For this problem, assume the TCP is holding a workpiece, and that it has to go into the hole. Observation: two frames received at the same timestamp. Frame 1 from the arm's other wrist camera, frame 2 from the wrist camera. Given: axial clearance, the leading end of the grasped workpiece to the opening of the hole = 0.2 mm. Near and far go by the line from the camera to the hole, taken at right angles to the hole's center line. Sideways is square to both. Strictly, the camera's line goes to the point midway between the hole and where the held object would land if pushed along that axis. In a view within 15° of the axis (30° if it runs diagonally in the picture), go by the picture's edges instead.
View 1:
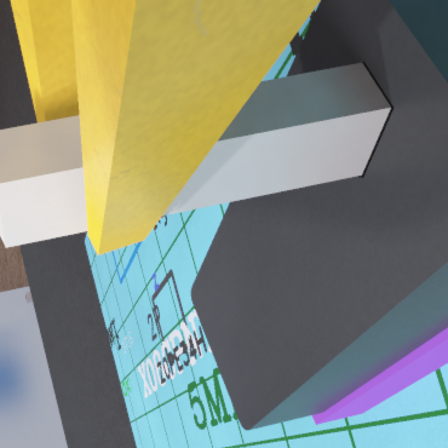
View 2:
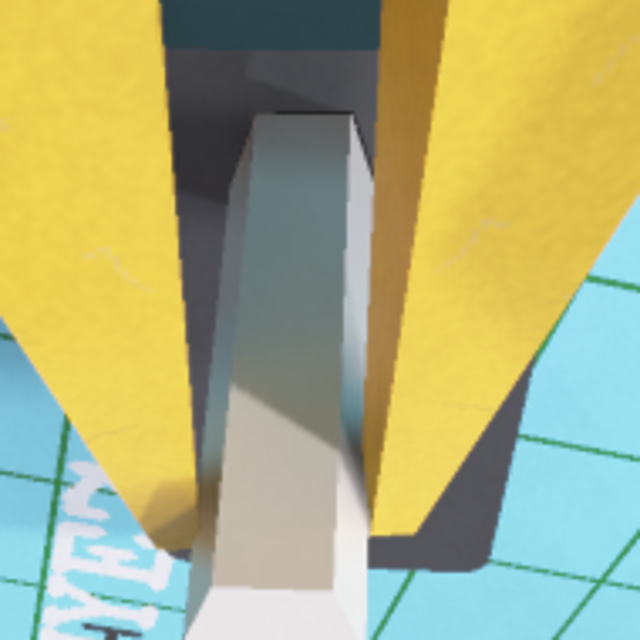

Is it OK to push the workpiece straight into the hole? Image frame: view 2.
Yes. It's lined up and straight, so push it straight in.
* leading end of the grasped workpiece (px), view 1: [350, 125]
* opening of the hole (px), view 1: [351, 126]
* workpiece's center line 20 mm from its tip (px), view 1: [204, 154]
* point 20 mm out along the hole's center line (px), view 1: [205, 155]
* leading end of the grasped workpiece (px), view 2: [302, 167]
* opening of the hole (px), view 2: [303, 167]
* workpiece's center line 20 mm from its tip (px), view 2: [291, 337]
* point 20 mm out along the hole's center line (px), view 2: [292, 336]
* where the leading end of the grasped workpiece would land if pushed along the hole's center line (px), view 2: [302, 166]
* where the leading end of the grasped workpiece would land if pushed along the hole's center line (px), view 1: [351, 125]
